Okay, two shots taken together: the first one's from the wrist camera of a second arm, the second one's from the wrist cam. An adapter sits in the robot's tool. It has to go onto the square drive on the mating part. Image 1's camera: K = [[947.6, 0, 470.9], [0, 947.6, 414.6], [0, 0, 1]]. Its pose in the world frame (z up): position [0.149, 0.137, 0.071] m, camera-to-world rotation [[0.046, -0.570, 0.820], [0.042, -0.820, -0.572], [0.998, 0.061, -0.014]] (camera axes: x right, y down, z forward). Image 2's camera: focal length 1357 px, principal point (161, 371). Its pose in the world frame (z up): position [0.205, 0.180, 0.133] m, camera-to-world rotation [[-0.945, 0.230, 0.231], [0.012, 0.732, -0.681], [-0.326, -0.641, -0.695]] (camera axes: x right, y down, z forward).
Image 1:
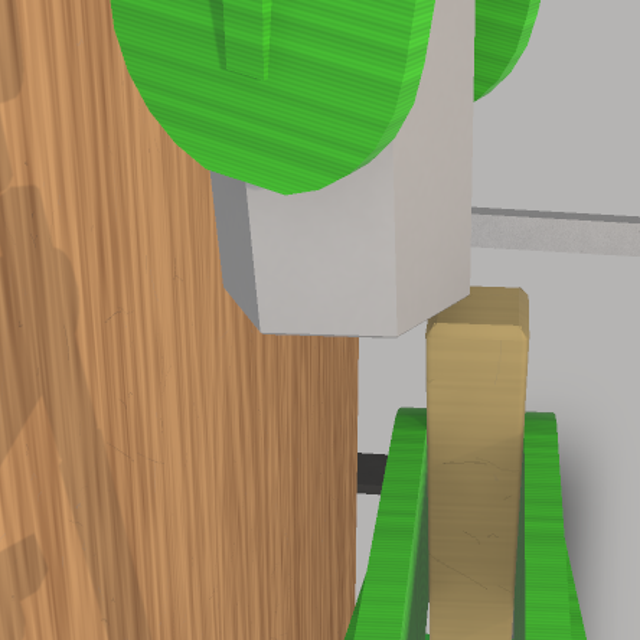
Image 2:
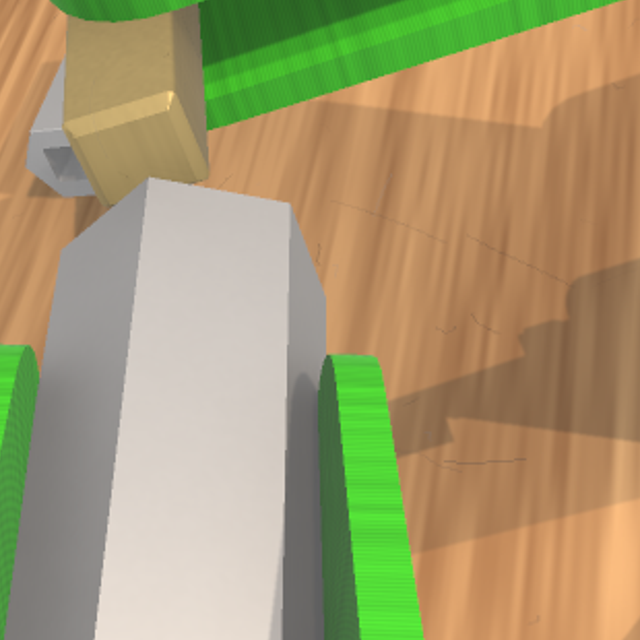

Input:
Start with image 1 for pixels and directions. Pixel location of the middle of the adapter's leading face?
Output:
(346, 293)

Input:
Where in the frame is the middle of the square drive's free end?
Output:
(479, 304)

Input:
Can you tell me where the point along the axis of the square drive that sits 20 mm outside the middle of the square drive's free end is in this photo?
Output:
(484, 88)

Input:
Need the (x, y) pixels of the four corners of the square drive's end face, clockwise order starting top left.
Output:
(439, 284), (520, 286), (521, 326), (434, 323)

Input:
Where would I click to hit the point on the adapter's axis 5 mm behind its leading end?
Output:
(343, 241)

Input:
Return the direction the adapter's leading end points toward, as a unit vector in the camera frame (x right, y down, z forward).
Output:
[-0.02, 0.87, 0.49]

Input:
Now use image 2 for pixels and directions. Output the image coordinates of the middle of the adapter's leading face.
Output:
(195, 271)

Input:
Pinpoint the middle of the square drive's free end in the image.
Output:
(137, 159)

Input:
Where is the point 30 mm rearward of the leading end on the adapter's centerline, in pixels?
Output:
(170, 576)

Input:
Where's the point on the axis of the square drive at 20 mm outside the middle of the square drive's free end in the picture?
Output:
(139, 345)

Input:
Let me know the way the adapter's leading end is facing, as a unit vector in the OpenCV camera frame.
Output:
[0.07, -0.77, 0.63]

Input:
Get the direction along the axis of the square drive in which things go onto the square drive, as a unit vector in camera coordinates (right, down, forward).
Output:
[-0.02, -0.75, 0.66]

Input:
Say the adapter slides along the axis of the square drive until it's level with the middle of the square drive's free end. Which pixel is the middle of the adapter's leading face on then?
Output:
(194, 262)

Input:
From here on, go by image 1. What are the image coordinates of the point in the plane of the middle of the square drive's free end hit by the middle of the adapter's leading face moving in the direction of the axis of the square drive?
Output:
(347, 303)

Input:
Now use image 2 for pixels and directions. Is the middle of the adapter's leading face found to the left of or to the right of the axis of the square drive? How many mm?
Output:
right, 4.4 mm

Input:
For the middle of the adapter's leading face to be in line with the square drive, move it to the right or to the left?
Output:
left

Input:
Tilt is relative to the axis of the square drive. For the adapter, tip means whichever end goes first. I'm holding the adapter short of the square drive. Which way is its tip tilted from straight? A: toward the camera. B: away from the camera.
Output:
A

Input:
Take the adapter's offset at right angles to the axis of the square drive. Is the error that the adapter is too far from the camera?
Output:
Yes

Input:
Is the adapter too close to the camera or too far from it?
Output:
Too far

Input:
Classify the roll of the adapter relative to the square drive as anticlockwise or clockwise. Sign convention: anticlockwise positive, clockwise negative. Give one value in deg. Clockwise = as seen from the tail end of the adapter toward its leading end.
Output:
0

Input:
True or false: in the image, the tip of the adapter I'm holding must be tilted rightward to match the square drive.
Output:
False

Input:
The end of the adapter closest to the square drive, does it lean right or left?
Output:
It leans right.

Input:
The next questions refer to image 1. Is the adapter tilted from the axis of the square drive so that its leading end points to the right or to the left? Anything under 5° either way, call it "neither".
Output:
neither

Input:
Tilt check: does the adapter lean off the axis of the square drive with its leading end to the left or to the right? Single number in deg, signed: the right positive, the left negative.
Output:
0
